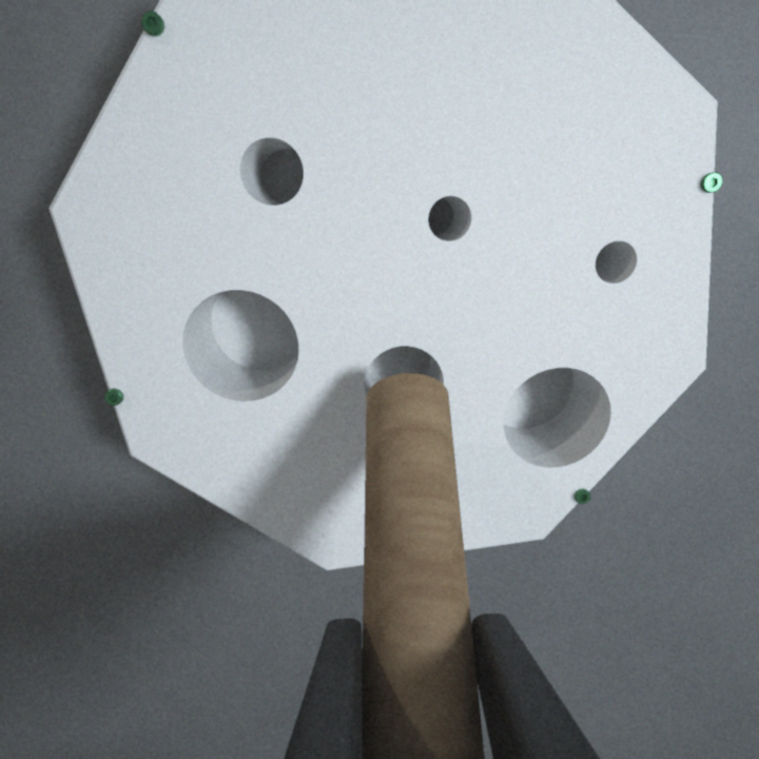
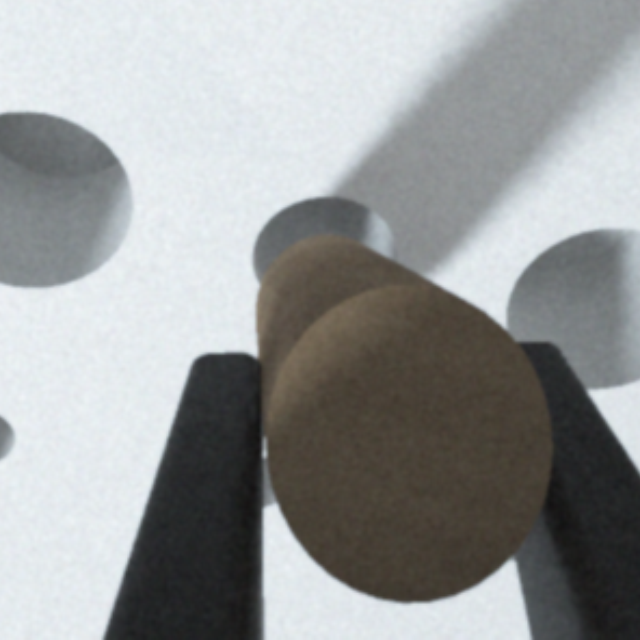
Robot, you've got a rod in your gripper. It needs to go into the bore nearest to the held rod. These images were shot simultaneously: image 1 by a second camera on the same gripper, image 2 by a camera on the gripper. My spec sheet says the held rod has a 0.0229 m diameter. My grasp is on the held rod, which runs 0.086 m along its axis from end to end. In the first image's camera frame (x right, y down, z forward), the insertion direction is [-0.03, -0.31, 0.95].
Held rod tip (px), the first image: [407, 398]
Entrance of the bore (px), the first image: [404, 384]
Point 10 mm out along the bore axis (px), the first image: [406, 395]
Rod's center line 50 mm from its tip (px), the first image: [415, 583]
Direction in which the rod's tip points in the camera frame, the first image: [0.00, -0.79, 0.61]
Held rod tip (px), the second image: [328, 312]
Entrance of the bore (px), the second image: [324, 258]
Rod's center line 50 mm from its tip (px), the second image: [362, 365]
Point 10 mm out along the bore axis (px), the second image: [327, 300]
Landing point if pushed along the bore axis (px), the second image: [324, 258]
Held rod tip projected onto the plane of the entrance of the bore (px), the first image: [404, 384]
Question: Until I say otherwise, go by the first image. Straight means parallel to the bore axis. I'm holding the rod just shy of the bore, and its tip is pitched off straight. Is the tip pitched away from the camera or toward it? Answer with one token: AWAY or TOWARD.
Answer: TOWARD
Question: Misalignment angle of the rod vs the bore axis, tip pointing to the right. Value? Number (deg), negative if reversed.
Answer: 9
